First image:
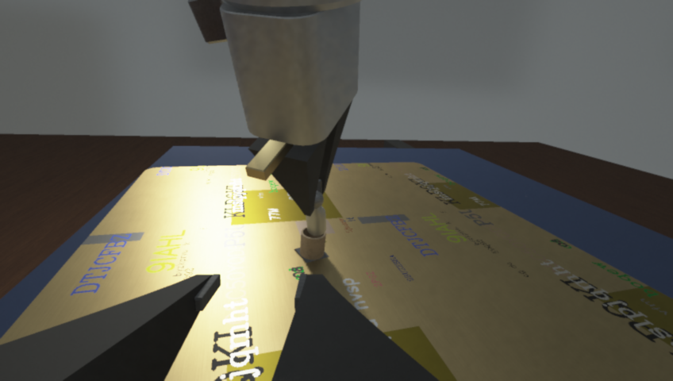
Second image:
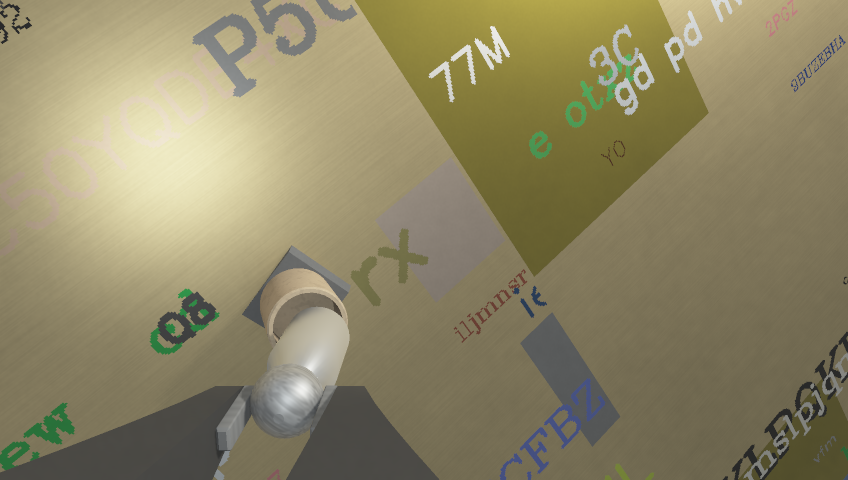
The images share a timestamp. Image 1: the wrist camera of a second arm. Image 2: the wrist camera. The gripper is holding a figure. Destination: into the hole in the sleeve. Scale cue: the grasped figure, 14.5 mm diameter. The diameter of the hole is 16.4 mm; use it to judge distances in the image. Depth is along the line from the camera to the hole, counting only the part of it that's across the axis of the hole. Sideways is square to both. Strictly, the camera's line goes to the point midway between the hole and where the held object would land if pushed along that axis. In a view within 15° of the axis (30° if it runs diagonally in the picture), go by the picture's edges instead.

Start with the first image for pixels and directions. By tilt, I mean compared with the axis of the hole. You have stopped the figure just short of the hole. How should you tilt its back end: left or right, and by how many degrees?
Right, 6.7°

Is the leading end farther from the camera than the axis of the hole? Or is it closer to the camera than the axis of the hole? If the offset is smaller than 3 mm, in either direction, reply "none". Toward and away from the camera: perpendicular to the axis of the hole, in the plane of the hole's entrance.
none

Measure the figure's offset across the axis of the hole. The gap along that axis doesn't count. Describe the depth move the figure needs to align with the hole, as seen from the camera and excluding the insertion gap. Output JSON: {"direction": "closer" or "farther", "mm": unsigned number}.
{"direction": "closer", "mm": 1.2}

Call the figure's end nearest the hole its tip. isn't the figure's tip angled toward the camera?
no
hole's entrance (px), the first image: (313, 232)
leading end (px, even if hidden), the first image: (316, 228)
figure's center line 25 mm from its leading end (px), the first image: (314, 206)
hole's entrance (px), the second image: (308, 326)
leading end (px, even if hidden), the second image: (318, 335)
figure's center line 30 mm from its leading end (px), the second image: (289, 396)
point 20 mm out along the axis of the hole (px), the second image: (325, 358)
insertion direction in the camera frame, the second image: [-0.35, -0.19, 0.92]
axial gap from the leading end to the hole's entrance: 2.5 mm
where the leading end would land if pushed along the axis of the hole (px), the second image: (316, 332)
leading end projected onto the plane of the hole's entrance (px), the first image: (316, 231)
